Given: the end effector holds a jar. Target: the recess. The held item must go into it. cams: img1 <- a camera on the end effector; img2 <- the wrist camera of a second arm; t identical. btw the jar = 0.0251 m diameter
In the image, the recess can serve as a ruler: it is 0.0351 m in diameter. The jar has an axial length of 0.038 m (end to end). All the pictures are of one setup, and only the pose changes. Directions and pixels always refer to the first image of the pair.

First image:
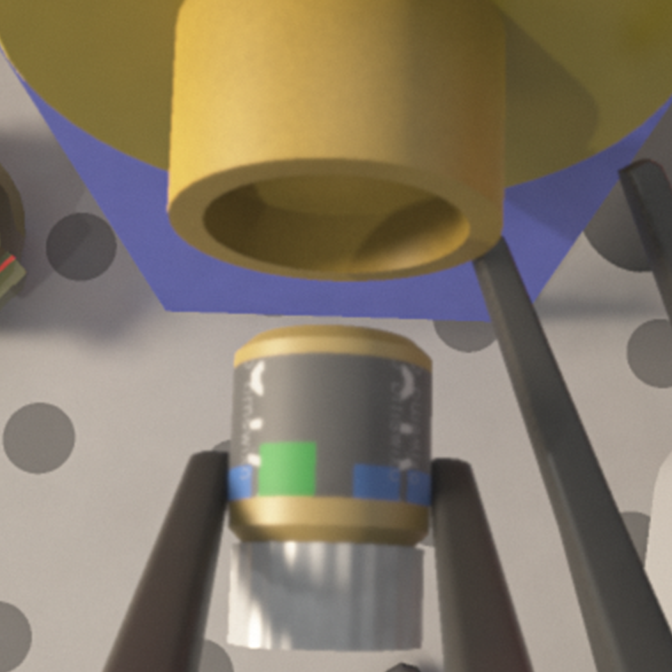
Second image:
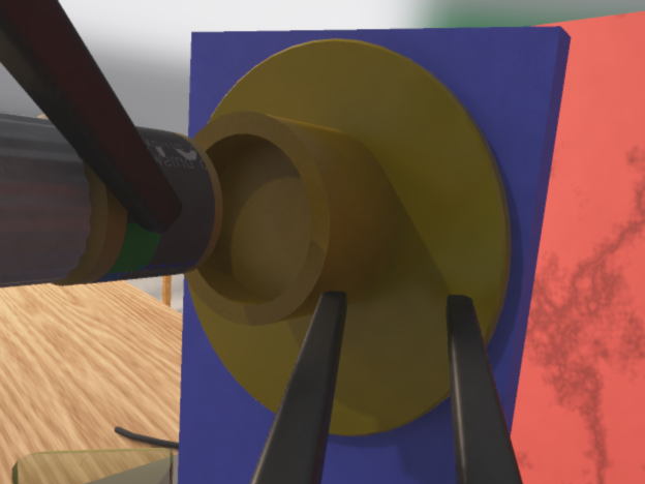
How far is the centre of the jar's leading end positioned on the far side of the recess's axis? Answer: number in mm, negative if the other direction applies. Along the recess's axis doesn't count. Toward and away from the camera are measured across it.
-3
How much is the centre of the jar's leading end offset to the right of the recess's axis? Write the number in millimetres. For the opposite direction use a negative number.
0
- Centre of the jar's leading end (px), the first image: (334, 346)

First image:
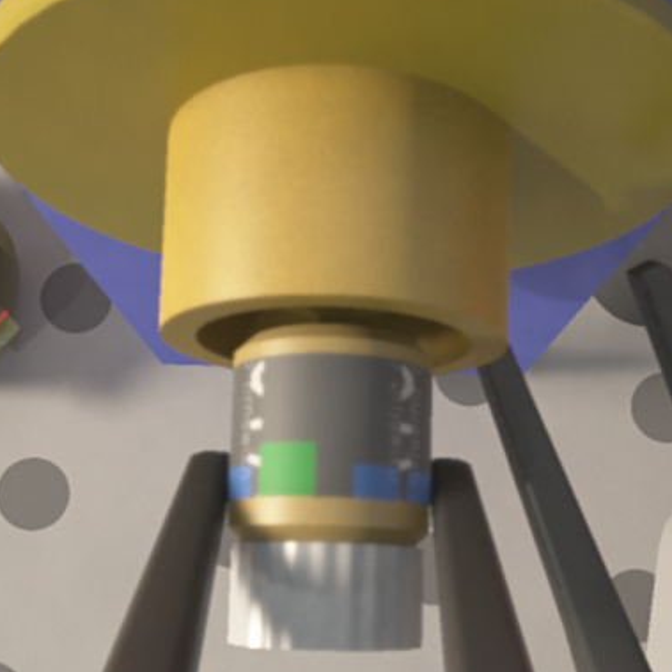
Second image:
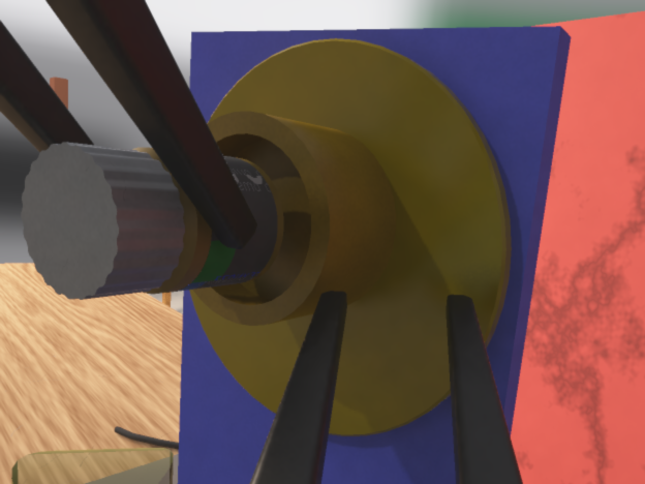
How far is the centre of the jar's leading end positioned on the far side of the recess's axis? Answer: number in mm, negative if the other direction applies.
0
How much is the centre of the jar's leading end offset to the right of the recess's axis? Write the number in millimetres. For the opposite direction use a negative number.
0
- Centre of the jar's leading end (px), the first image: (334, 346)

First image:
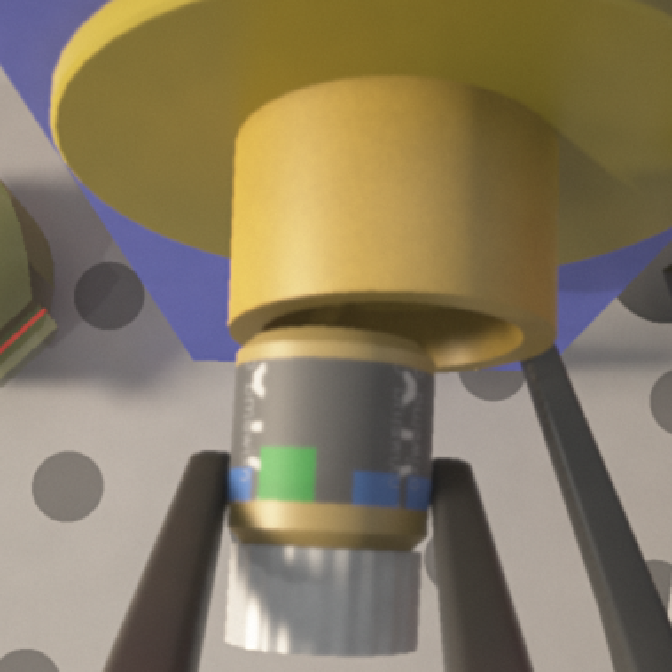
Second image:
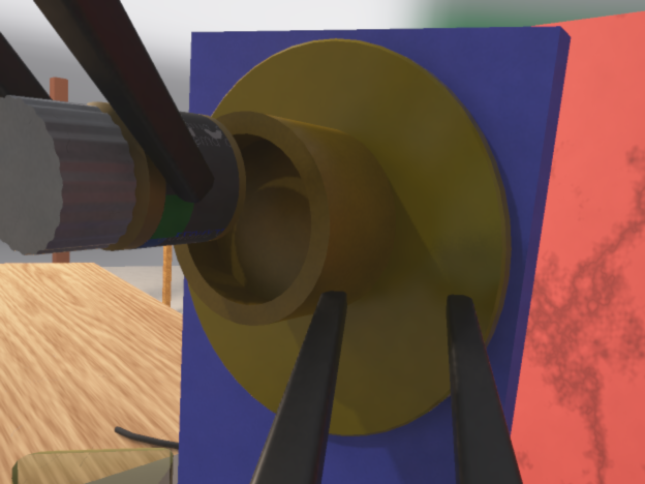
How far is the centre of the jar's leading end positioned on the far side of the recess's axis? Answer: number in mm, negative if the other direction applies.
-8
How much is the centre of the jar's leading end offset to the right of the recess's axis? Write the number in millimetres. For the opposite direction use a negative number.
-7
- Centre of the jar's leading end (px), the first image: (337, 345)

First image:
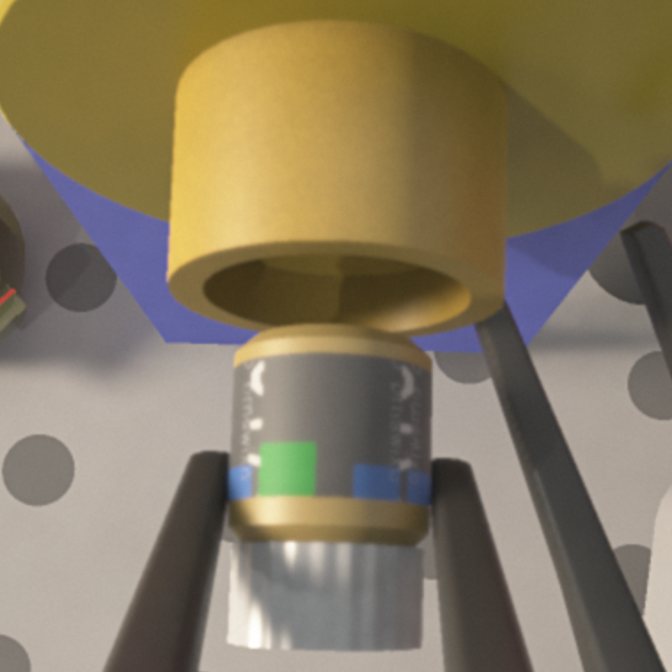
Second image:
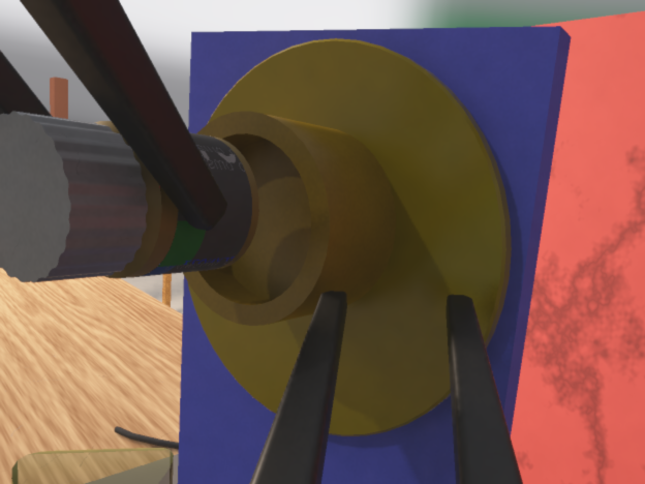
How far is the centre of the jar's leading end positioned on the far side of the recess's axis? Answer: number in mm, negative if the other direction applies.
-3
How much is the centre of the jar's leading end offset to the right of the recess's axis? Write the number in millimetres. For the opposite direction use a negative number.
0
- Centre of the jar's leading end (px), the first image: (334, 346)

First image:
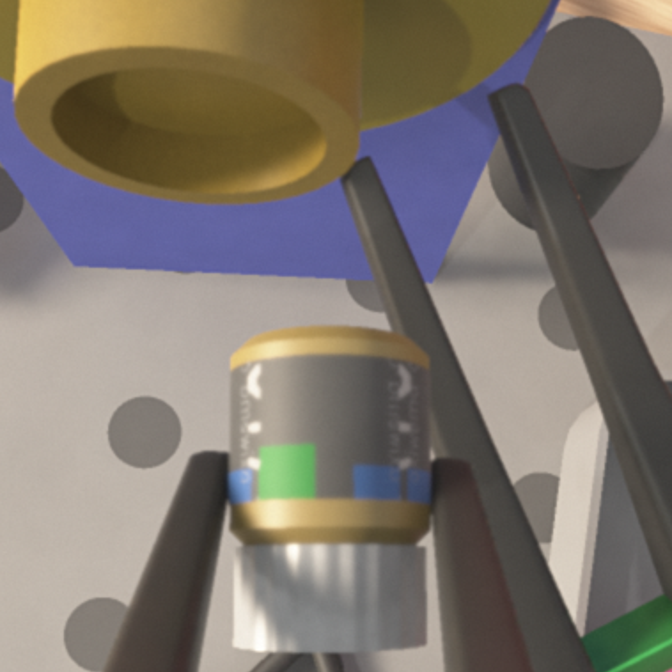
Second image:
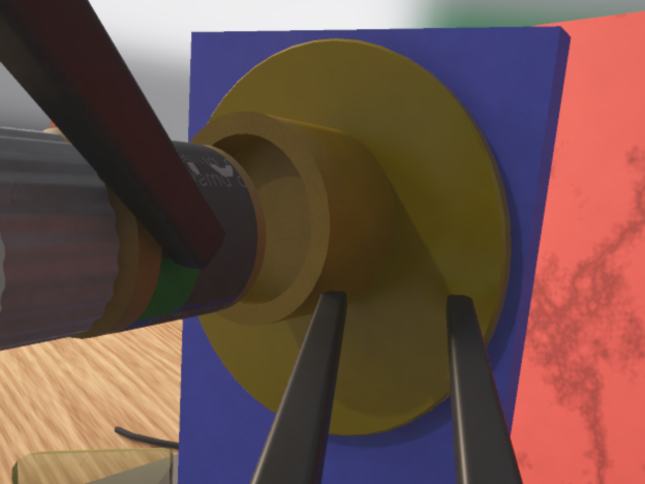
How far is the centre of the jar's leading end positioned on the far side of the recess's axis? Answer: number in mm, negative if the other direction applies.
-2
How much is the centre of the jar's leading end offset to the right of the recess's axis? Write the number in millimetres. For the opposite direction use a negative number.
19
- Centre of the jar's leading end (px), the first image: (330, 346)
